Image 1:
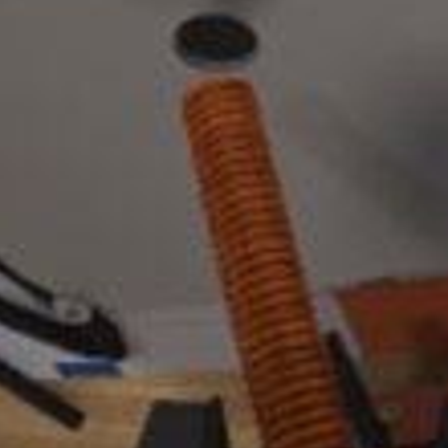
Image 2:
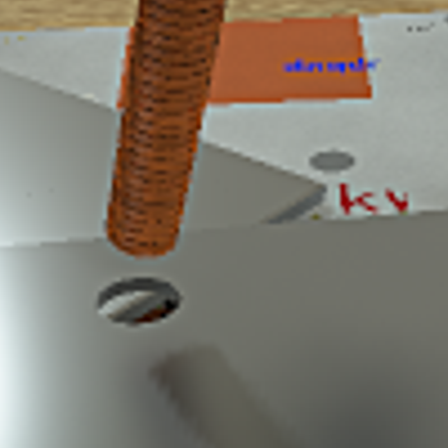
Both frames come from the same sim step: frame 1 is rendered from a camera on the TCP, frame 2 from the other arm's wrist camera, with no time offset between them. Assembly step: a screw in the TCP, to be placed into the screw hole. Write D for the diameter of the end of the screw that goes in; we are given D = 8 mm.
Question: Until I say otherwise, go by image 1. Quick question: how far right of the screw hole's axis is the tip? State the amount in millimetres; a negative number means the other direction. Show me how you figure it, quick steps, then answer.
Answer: Tip at x=217, y=96, screw hole at x=216, y=44
Gap along the axis ≈ 8.0 mm
Pushed straight in, it lands at x=223, y=40
Its miss has a component of 6.9 px right
Scale that way ≈ 9.39 px/mm
Offset = 6.9 / 9.39 = 0.7 mm
Answer: 0.7

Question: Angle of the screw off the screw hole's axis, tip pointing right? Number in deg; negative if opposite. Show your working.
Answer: Tip at x=217, y=96
30 mm back along its center line: x=287, y=372
If it were straight, that would be at x=191, y=358
The difference has a component of 99.3 px right
At about 11.75 px/mm, that's 99.3 / 11.75 = 8.5 mm
Its back end leans asin(8.5 / 30) = 16° that way, so its tip points left
Answer: -16

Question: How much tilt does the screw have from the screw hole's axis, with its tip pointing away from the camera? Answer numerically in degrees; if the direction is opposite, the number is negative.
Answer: -7
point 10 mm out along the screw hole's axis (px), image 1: x=208, y=115
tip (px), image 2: x=141, y=234
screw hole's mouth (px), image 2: x=138, y=300
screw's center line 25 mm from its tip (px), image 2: x=176, y=34
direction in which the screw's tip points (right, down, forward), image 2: [-0.15, 0.61, 0.78]
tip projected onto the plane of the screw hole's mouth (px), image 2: x=147, y=298
